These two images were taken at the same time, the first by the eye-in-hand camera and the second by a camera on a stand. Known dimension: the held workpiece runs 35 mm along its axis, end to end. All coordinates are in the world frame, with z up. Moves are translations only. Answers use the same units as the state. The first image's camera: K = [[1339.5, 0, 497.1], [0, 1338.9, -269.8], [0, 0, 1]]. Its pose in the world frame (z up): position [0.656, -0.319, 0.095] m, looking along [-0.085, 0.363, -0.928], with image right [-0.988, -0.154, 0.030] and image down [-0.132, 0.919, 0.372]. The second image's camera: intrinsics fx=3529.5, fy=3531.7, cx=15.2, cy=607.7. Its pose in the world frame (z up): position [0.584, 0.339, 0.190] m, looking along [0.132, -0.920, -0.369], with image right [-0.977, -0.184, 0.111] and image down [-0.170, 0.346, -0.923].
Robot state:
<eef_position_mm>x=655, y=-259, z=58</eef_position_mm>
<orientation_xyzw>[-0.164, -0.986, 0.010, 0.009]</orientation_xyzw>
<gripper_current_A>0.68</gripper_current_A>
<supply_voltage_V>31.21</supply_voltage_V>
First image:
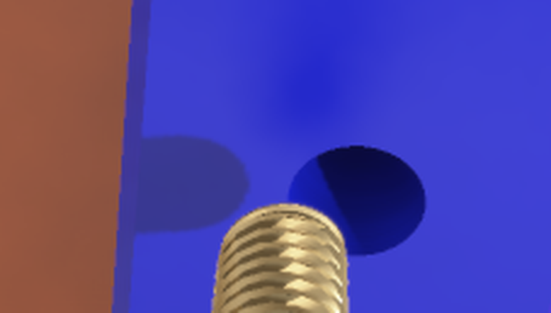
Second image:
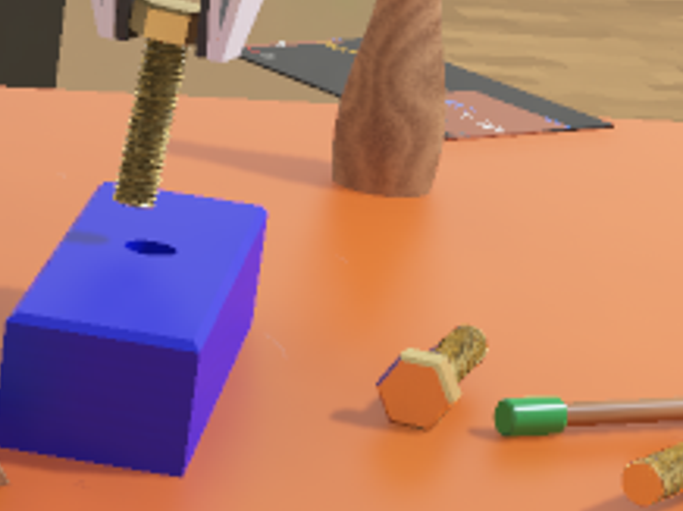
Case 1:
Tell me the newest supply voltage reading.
31.21 V
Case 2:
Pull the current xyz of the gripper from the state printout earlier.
x=655, y=-259, z=58
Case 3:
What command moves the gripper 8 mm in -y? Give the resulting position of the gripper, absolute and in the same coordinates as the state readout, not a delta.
x=655, y=-267, z=58
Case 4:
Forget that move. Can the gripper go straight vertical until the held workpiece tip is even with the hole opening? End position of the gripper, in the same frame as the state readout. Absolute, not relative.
x=655, y=-259, z=51
